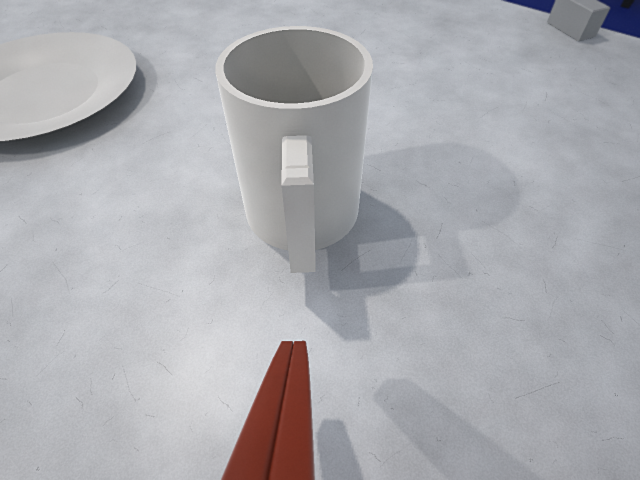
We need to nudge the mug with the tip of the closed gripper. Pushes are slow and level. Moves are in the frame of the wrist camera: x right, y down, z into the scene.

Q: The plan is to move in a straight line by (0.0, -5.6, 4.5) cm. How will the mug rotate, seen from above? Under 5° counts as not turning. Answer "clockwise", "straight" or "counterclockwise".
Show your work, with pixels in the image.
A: The push goes from (294, 354) to (300, 209).
In the image, it goes mostly up.
The center of mass is at (299, 162).
The push's line passes through the center of mass.
Pushing up, through the center of mass, slides it with almost no turn.
Answer: straight
